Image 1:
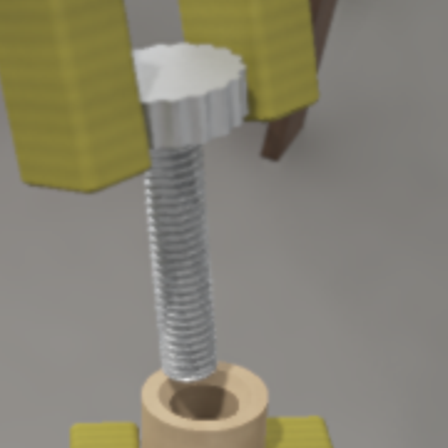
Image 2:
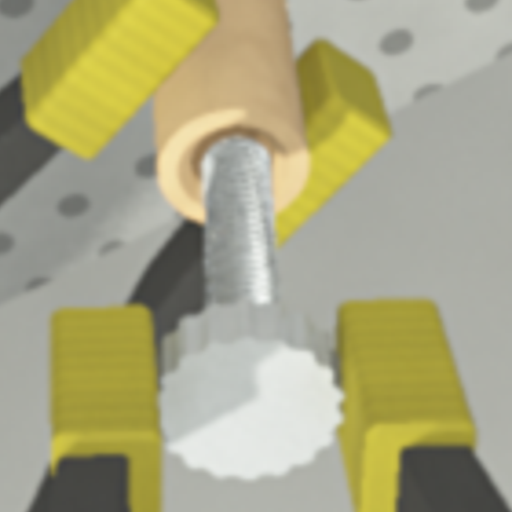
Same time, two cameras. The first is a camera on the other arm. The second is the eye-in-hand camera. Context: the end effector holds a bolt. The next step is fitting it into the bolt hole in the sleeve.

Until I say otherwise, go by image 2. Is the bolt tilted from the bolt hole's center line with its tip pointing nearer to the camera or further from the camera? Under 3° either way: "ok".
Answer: further
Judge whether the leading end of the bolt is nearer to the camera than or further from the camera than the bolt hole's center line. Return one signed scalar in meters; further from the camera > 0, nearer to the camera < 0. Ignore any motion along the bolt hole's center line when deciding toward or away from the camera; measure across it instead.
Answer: -0.0024
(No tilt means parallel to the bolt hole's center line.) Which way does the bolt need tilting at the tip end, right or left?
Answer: Left
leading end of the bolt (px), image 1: (189, 368)
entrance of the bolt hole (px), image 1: (204, 394)
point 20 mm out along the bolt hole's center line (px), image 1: (210, 219)
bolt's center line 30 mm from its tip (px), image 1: (167, 87)
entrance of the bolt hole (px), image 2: (233, 169)
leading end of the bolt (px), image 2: (236, 163)
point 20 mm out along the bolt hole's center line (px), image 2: (250, 330)
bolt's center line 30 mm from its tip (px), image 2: (247, 397)
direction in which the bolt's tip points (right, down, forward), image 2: [0.01, -0.70, 0.72]
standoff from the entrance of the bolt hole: 0.0021 m
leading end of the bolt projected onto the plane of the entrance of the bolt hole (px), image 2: (235, 148)
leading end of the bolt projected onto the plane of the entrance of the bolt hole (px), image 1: (189, 384)
